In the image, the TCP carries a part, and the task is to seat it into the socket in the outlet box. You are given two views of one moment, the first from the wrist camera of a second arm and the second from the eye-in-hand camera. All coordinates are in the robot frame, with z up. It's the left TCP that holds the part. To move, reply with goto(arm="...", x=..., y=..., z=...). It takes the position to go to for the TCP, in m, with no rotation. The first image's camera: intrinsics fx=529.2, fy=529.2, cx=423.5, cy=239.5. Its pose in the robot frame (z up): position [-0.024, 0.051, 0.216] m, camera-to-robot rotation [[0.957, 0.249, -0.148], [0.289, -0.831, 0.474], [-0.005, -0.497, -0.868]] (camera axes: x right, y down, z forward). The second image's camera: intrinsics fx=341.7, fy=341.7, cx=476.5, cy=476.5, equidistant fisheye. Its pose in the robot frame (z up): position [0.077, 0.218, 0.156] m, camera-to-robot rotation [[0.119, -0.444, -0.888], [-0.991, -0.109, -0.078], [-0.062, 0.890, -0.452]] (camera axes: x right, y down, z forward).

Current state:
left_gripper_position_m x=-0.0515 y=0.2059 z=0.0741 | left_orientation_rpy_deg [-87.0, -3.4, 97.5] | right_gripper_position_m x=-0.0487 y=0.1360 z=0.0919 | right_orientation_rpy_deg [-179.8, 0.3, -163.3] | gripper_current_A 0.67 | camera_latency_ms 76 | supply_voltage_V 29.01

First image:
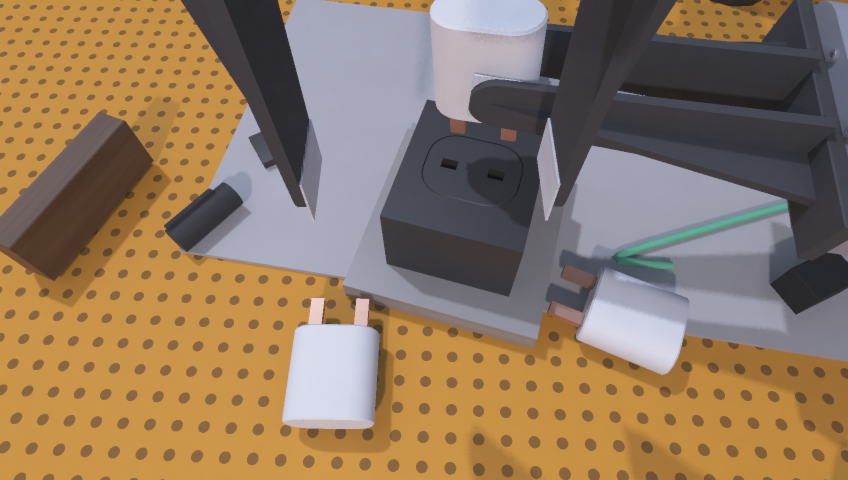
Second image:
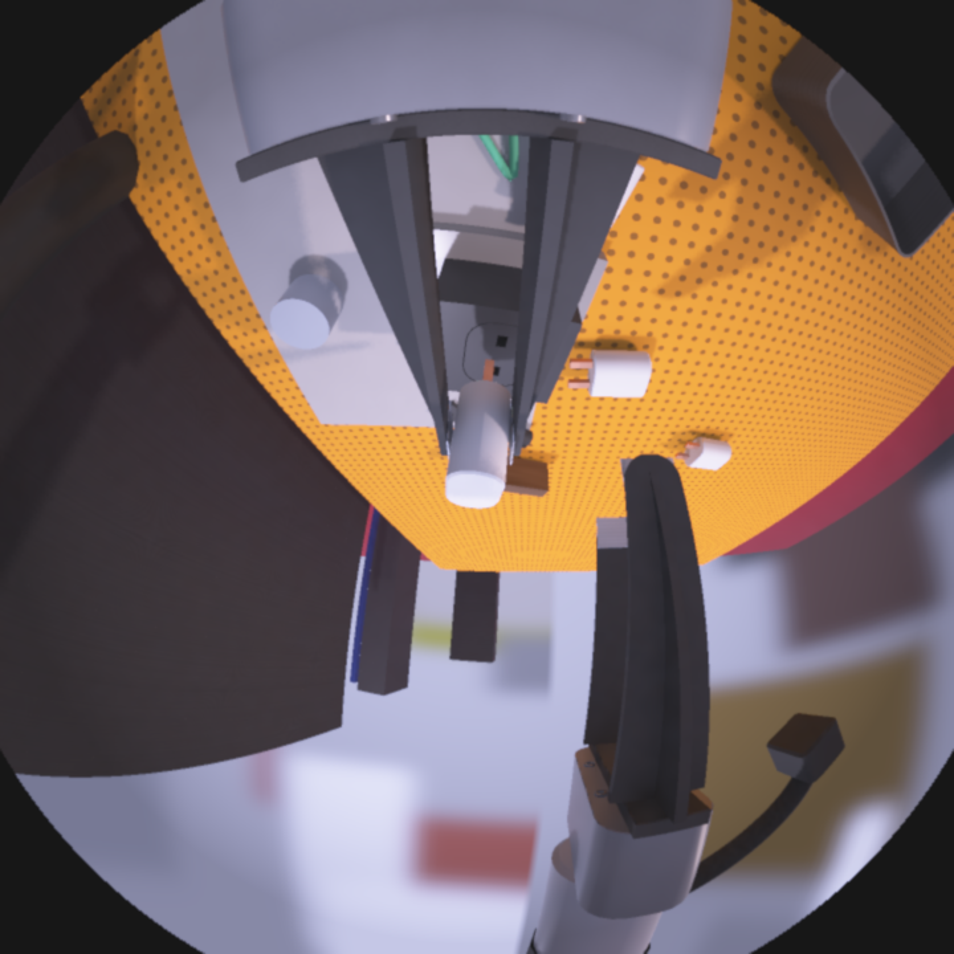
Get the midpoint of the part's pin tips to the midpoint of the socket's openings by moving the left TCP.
goto(arm="left", x=-0.0535, y=0.2004, z=0.0555)
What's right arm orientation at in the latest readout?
[-179.8, 0.3, -163.3]
